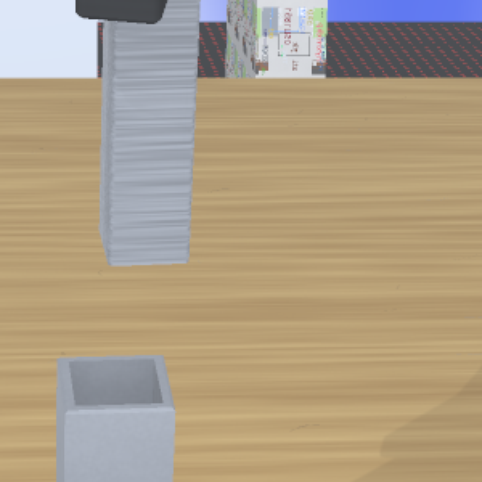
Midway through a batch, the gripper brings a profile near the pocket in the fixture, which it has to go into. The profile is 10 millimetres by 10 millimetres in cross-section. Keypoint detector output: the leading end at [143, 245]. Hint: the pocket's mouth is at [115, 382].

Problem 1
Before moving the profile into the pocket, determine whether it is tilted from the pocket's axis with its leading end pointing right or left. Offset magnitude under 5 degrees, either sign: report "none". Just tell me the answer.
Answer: none
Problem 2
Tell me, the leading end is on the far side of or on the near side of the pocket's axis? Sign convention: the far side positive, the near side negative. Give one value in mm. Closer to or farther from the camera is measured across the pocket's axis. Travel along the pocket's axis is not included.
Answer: -6.0
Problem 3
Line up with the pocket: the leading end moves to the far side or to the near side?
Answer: Far side
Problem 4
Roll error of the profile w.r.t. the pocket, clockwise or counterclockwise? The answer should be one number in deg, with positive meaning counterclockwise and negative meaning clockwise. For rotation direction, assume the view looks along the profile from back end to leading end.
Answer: +2
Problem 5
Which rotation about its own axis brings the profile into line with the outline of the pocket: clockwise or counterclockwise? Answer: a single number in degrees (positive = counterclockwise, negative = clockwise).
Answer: -2
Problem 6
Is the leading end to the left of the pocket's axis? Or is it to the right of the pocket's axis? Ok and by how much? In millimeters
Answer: Right, 3.1 mm
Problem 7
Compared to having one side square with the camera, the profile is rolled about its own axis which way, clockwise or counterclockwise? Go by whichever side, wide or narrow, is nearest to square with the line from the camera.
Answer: Counterclockwise
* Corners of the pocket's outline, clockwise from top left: [68, 361], [154, 358], [163, 403], [75, 405]
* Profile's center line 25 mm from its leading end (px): [149, 58]
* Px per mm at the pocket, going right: 7.7
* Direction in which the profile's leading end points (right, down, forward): [-0.06, 0.84, 0.54]
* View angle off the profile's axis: 61 degrees
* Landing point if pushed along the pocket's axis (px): [138, 406]
